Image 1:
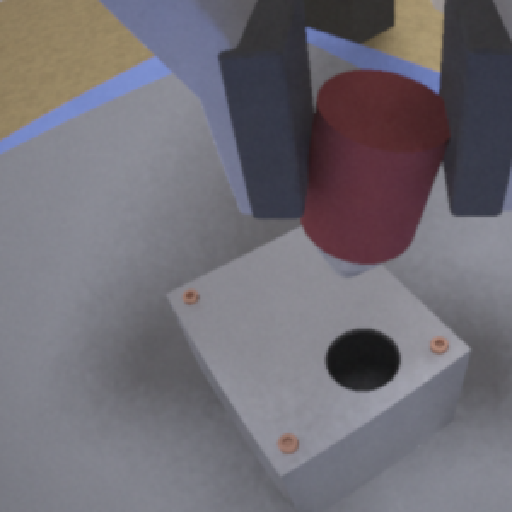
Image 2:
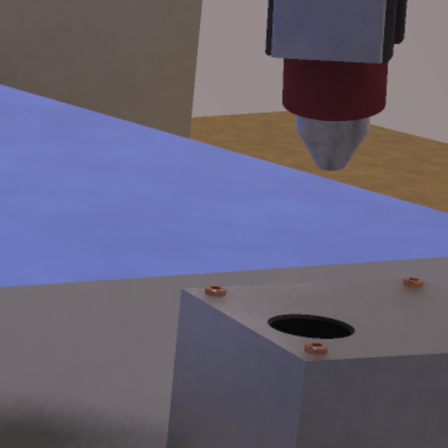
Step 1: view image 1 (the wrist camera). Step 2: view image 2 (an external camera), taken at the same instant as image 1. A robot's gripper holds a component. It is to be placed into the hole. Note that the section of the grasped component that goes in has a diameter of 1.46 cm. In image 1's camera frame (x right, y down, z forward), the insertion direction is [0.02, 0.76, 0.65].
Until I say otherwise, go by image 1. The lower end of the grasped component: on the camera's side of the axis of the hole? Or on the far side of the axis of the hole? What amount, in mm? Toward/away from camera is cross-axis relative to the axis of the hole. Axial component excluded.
Far side, 0.3 mm
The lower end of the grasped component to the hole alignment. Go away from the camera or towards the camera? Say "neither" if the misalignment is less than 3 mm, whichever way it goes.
neither
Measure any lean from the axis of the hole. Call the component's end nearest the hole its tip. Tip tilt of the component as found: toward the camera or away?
As found, the tip is tilted 3° away from the camera.
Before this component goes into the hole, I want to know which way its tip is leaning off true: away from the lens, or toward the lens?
Away from the lens
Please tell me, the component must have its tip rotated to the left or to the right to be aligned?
To the right.
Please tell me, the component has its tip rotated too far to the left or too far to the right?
Too far to the left.
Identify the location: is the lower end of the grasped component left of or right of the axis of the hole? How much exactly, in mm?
Left, 2.3 mm
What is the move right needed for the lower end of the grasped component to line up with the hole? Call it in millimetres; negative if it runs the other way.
2.3
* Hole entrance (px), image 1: (363, 358)
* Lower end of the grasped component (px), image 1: (346, 265)
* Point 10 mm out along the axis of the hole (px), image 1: (361, 335)
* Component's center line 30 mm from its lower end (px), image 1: (377, 145)
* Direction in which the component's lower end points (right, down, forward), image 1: [-0.18, 0.72, 0.67]
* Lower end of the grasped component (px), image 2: (331, 165)
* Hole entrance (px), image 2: (311, 326)
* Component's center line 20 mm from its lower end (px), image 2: (335, 72)
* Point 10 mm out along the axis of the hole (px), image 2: (316, 279)
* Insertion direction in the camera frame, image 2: [-0.06, 0.96, 0.28]
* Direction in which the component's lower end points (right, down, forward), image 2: [0.04, 0.89, 0.45]
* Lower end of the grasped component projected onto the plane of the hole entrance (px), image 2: (312, 323)
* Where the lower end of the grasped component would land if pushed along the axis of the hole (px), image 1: (353, 358)
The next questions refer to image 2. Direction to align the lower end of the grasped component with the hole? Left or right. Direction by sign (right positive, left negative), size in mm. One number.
-0.3
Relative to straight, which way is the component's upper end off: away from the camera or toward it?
Its upper end is off toward the camera.
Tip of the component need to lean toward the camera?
Yes
